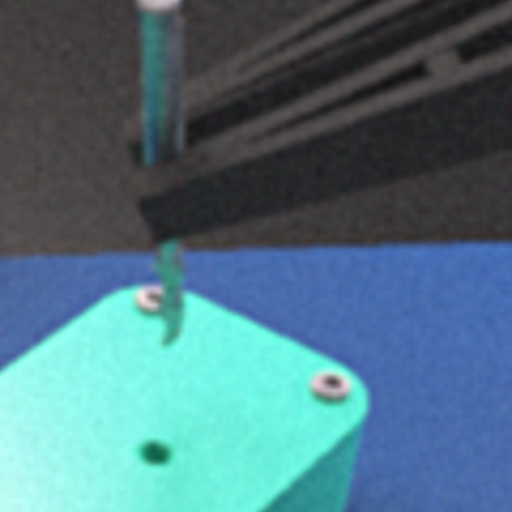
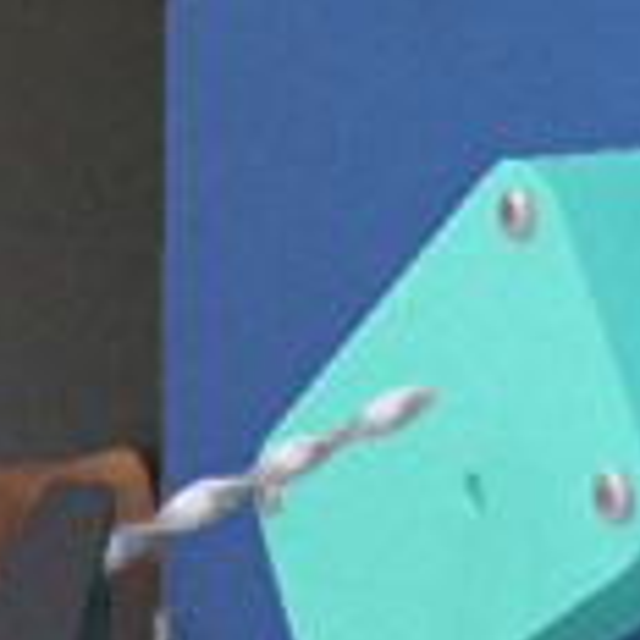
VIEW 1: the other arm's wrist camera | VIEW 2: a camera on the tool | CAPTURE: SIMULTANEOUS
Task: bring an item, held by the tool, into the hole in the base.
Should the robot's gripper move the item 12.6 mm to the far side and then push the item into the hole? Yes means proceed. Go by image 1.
No. That move goes the wrong way. Swing the item's back end 4.3° right and 26.4° to the far side, pivoting on its leading end. Shift the item 12.6 mm to the near side. Then slide it straight in.
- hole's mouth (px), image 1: (154, 452)
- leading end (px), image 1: (171, 337)
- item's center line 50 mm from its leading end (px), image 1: (160, 60)
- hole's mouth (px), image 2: (472, 493)
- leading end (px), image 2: (431, 393)
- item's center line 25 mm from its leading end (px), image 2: (169, 520)
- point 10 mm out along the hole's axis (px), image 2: (375, 510)
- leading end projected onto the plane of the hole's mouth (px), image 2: (500, 383)
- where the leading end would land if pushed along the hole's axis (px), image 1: (165, 386)
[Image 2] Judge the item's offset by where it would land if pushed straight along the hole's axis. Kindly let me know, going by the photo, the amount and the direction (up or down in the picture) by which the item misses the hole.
Up, 9.4 mm
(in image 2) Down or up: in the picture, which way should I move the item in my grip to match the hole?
down
